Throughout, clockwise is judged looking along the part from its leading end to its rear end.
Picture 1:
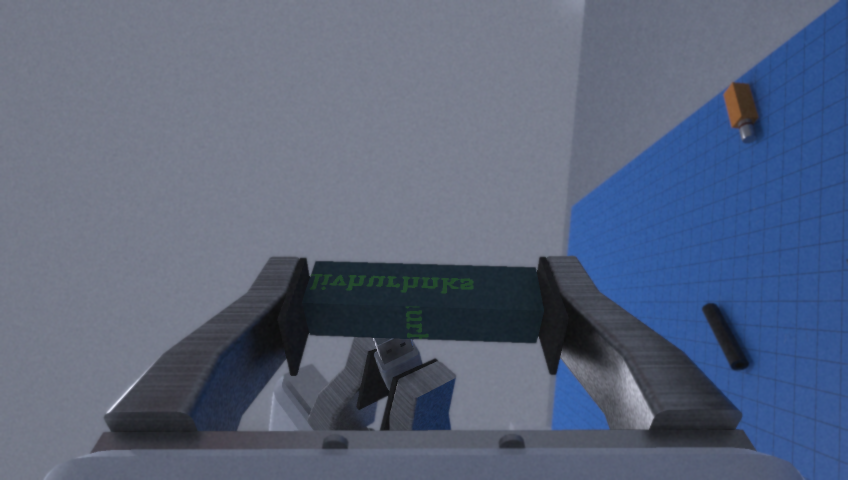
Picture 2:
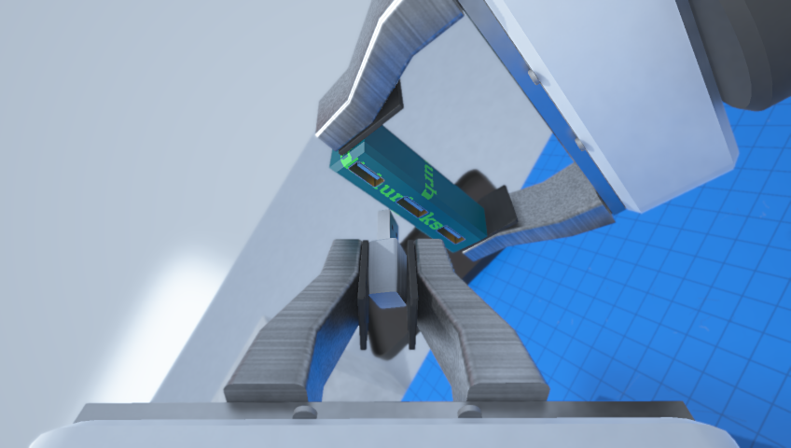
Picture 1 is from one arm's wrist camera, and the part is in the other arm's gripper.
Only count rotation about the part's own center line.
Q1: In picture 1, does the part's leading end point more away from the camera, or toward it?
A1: toward

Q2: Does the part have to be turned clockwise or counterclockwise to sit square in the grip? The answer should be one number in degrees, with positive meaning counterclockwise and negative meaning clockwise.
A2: 16

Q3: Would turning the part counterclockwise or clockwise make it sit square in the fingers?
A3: counterclockwise
